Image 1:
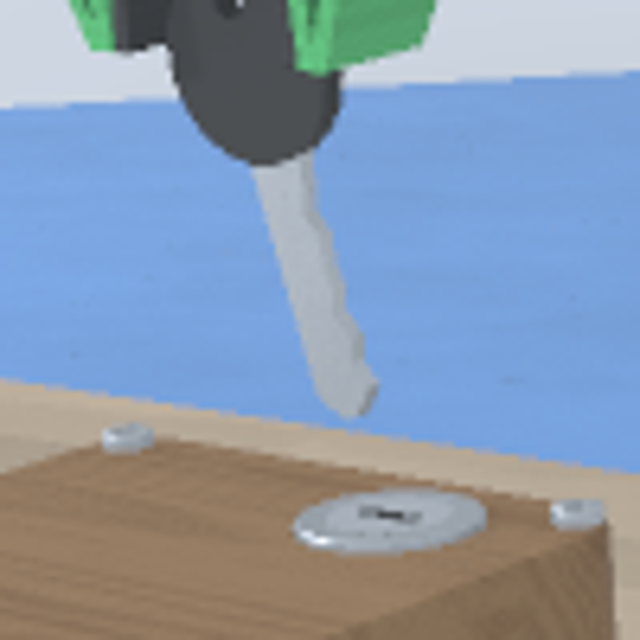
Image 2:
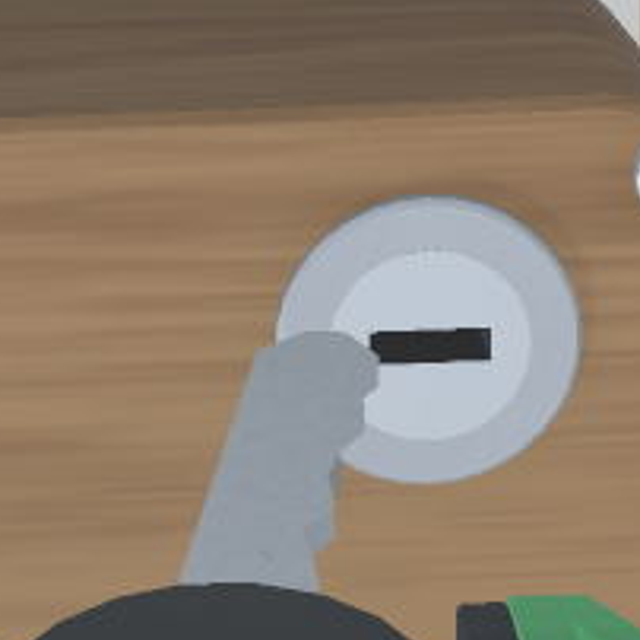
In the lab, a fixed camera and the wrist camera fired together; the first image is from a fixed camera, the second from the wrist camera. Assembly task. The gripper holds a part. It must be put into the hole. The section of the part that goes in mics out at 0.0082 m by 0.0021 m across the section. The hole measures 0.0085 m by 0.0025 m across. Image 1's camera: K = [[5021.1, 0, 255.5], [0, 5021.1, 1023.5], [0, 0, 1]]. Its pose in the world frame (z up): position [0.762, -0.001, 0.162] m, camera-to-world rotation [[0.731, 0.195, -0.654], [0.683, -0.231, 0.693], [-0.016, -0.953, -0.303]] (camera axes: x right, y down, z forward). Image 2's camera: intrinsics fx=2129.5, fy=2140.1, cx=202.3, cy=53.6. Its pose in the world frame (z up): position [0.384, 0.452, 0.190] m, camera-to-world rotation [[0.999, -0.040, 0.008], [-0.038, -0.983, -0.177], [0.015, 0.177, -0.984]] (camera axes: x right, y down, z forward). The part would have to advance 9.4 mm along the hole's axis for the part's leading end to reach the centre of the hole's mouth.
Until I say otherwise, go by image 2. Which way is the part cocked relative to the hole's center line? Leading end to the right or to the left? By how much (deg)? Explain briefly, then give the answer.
Leading end at (327, 346)
30 mm back along its center line: (251, 619)
If it were straight, that would be at (370, 576)
The difference has a component of 127.4 px to the left
At about 19.34 px/mm, that's 127.4 / 19.34 = 6.6 mm
Its back end leans asin(6.6 / 30) = 13° that way, so its leading end points to the right
So: 13° right
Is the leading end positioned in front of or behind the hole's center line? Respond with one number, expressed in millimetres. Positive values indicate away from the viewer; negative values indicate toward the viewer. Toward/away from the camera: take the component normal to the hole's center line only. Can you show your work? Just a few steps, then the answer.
Image 2: leading end at (327, 346), hole at (429, 346)
Image 1: leading end at (357, 415), hole at (389, 515)
Let g be the gap along the axis, d the offset away from image 2's camera, and s the offset to the right in image 2
s ≈ -6.7 mm
In image 2 it looks -1.9 mm out along the axis: 0.41 g + 0.91 d + 0.05 s = -1.9
In image 1 it looks 11.3 mm out along the axis: 0.96 g - 0.23 d - 0.13 s = 11.3
Solving: g = 9.4 mm, d = -6.0 mm
So: -6.0
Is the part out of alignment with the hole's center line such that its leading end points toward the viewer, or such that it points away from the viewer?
Toward
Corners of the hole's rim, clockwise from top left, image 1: (353, 513), (368, 507), (426, 517), (411, 523)
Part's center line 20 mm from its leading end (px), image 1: (307, 241)
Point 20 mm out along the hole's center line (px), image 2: (469, 476)
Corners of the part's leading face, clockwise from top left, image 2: (308, 330), (345, 332), (346, 361), (309, 359)
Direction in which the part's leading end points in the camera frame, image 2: [0.19, -0.35, 0.92]
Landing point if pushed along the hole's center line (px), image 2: (317, 292)
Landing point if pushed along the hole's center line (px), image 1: (362, 496)
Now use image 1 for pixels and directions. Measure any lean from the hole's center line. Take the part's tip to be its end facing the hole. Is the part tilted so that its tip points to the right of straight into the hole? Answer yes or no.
yes
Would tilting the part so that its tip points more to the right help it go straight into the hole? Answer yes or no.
no
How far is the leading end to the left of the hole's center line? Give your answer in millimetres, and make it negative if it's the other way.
2.8
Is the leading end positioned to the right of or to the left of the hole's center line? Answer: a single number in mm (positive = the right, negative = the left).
-2.8
